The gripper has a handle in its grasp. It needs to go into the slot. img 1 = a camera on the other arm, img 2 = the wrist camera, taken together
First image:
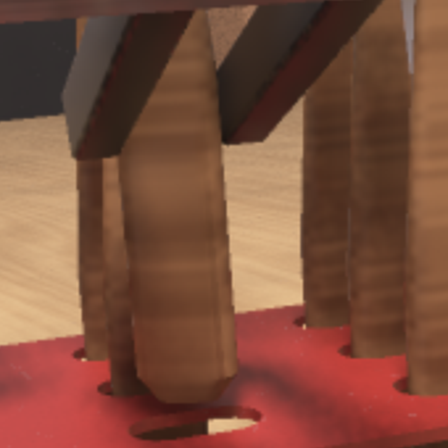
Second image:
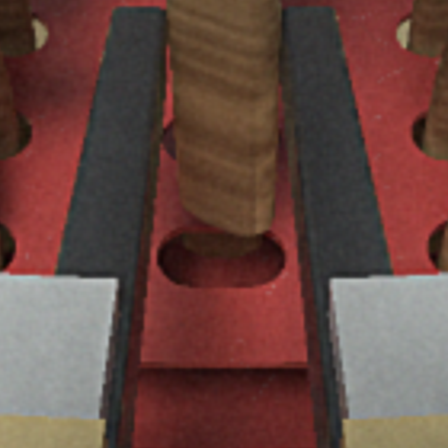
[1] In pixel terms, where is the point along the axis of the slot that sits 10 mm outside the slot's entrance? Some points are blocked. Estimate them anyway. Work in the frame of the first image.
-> (190, 356)
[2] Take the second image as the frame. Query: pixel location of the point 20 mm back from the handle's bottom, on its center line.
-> (225, 145)
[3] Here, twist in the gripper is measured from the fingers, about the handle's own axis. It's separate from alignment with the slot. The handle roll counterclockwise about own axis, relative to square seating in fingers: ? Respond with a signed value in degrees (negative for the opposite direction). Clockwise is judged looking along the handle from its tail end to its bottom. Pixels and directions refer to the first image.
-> -27
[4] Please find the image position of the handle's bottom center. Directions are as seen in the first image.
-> (189, 397)
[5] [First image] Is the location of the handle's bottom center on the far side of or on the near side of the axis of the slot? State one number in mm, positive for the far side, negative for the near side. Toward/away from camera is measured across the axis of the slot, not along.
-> 6
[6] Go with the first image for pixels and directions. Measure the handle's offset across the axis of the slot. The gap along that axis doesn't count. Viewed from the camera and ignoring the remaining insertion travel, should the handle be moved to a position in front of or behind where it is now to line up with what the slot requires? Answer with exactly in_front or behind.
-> in_front
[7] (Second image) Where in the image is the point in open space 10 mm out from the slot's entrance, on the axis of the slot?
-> (221, 220)
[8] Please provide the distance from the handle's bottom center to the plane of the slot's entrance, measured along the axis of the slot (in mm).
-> 2
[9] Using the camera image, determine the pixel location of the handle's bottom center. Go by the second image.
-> (226, 218)
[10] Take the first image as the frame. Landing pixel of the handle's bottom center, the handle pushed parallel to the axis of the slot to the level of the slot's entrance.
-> (190, 411)
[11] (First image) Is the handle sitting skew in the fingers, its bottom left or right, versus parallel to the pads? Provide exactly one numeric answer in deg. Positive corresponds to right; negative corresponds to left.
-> 1
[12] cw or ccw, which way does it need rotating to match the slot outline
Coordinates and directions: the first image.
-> ccw
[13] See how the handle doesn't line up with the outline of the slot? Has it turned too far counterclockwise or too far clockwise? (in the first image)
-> clockwise
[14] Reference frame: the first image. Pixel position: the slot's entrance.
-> (195, 422)
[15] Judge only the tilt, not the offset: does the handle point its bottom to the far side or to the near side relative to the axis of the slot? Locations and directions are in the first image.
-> Far side
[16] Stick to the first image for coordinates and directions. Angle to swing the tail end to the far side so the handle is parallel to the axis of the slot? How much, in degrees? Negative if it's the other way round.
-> 2
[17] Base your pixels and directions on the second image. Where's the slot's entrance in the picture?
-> (221, 255)
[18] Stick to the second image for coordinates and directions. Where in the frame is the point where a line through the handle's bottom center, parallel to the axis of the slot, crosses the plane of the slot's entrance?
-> (226, 226)
